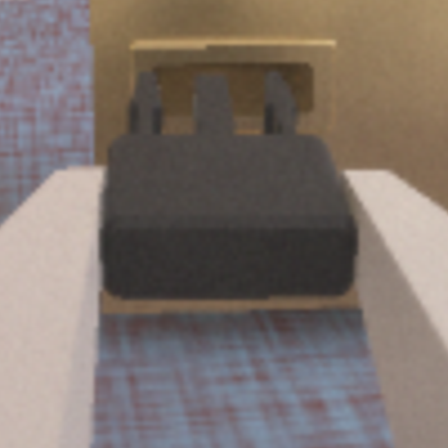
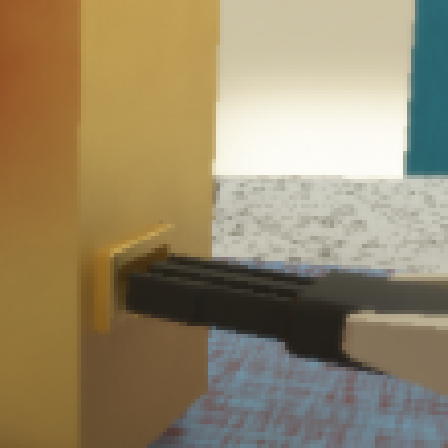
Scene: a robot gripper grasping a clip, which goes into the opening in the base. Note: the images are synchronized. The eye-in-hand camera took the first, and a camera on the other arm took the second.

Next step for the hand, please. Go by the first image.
Swing the clip's back end 3° nearer to the camera, pivoting on its tip. Move the clip 3.4 mm to the right and 0.7 mm further from the camera. Then guide it straight in.
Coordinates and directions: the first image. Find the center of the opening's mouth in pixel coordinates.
(233, 89)
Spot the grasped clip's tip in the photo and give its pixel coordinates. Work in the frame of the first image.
(209, 94)
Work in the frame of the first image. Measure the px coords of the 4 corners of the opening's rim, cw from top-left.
(151, 64), (314, 62), (313, 114), (152, 117)
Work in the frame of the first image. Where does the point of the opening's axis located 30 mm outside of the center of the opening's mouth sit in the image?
(249, 158)
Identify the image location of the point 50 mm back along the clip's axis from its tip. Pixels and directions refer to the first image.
(229, 261)
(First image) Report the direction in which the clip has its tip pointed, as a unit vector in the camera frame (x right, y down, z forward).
[-0.08, -0.38, 0.92]
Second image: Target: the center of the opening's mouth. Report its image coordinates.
(144, 275)
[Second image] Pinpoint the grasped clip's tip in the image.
(150, 281)
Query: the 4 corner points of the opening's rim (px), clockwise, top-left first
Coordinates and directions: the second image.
(117, 267), (168, 241), (167, 283), (117, 313)
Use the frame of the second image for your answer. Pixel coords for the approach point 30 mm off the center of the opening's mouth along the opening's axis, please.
(318, 295)
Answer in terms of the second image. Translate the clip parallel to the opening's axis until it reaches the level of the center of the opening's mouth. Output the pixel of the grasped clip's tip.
(136, 279)
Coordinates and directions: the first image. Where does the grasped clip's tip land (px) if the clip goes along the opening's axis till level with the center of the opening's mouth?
(208, 89)
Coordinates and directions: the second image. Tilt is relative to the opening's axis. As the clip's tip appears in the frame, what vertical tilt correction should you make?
Tip tilted down
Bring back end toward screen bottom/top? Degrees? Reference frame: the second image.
Toward screen top, 3°
